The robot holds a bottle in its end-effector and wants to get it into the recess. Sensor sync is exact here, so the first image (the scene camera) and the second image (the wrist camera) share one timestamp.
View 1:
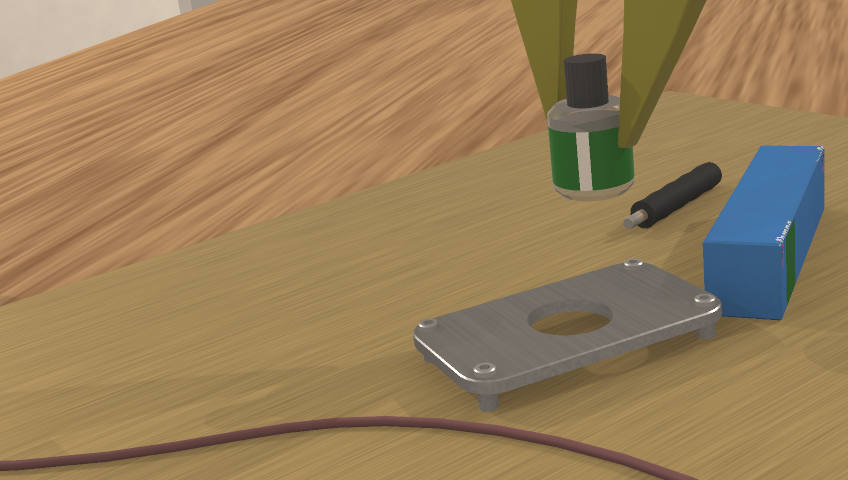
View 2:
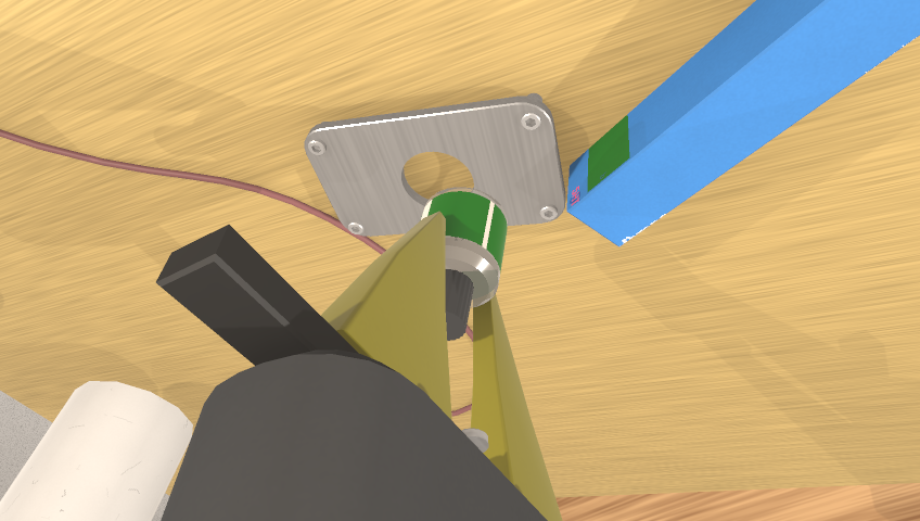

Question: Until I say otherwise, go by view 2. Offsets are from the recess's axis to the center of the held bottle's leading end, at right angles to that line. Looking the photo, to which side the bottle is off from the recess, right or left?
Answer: Right
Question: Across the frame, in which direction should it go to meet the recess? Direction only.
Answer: left
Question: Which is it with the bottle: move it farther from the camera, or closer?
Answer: Move it farther from the camera, 16.6 mm.
